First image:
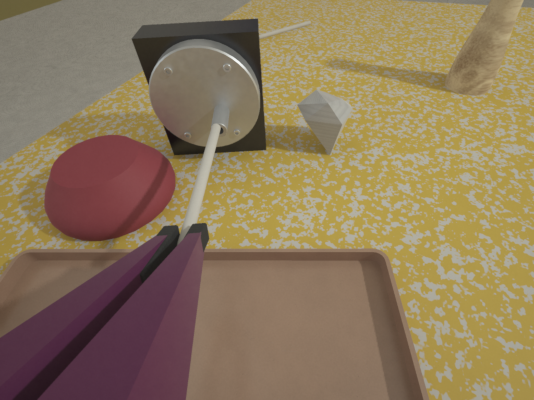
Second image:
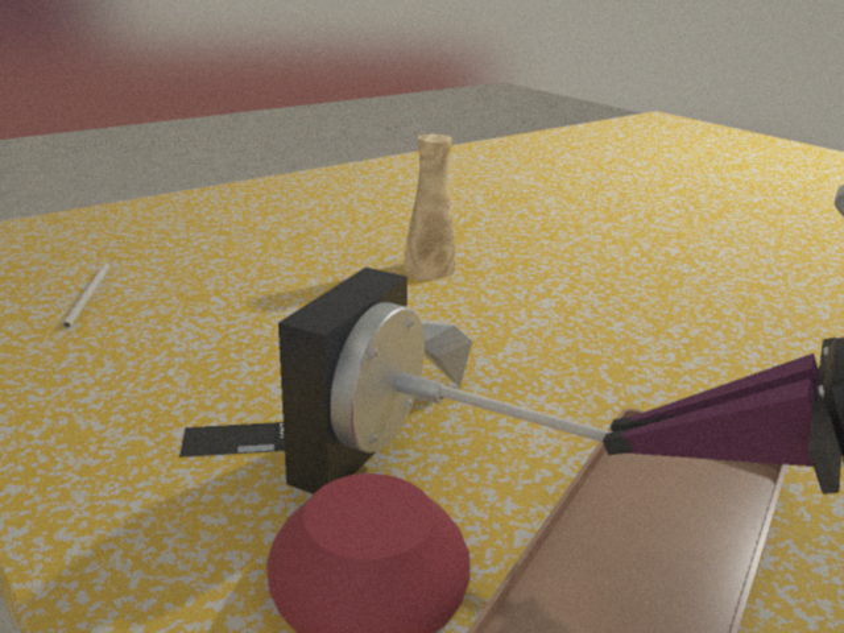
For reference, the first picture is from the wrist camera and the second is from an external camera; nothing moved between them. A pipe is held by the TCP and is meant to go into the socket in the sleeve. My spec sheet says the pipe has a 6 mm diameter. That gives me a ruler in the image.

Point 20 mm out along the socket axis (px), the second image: (476, 404)

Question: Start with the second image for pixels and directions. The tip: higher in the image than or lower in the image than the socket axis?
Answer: Higher

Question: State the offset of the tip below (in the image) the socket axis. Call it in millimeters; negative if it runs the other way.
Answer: -1.6
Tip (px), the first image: (216, 127)

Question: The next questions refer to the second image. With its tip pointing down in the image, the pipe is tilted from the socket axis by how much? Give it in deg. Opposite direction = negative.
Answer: 0.6

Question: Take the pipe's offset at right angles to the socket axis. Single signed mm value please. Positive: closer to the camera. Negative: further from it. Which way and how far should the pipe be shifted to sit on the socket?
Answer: -2.7
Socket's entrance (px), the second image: (442, 394)
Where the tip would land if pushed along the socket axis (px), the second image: (441, 391)
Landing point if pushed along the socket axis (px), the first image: (216, 127)
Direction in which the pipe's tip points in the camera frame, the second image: [-0.87, -0.20, 0.45]
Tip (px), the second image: (442, 391)

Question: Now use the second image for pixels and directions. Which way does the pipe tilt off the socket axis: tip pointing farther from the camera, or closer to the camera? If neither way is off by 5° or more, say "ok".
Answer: ok

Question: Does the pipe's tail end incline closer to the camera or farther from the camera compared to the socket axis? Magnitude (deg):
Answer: Closer, 3.7°
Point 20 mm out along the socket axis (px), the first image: (216, 148)
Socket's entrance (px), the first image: (218, 130)
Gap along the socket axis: 0.3 mm
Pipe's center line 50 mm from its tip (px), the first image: (203, 174)
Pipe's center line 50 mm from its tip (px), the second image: (529, 415)

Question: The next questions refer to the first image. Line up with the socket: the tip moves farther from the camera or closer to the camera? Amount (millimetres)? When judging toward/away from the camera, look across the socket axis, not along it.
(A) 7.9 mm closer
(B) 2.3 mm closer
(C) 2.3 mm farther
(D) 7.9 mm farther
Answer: C

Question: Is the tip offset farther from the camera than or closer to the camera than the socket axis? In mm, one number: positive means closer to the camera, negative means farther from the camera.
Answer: 2.3
